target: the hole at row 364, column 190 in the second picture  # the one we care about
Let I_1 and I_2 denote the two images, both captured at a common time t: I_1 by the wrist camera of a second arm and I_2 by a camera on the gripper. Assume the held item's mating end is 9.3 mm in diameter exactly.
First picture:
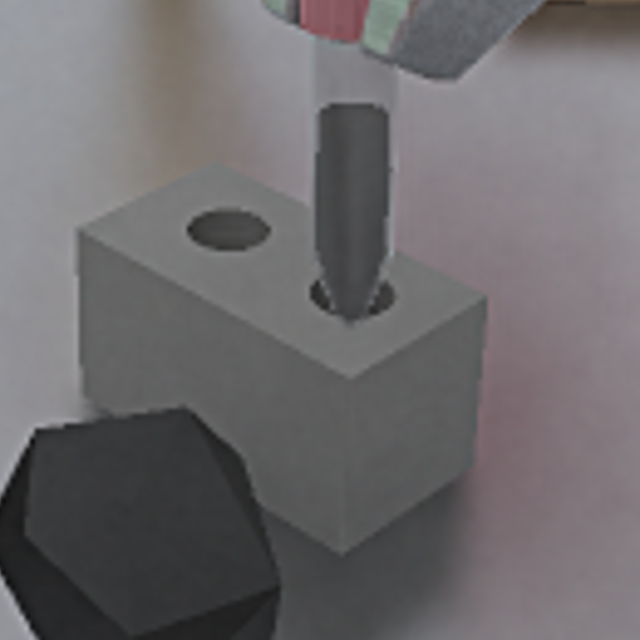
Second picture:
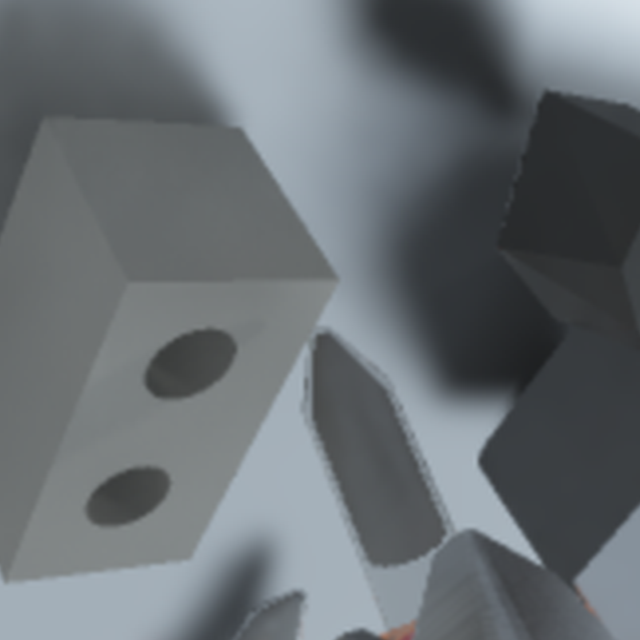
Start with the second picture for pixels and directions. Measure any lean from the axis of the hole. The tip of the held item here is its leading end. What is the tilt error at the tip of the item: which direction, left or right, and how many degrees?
Right, 8°
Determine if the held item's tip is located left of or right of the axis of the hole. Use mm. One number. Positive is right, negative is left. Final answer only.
+13
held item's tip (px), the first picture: (349, 324)
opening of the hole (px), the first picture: (352, 294)
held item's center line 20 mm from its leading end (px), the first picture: (352, 158)
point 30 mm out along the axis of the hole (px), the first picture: (363, 67)
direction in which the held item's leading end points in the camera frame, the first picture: [0.00, 0.92, 0.38]
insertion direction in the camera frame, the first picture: [-0.02, 0.86, 0.51]
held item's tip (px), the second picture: (320, 332)
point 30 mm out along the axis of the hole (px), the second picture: (319, 600)
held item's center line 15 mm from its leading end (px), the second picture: (370, 455)
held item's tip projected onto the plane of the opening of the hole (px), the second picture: (302, 303)
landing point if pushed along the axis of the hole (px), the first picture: (348, 355)
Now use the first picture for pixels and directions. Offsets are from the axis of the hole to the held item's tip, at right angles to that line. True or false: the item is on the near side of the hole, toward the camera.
True
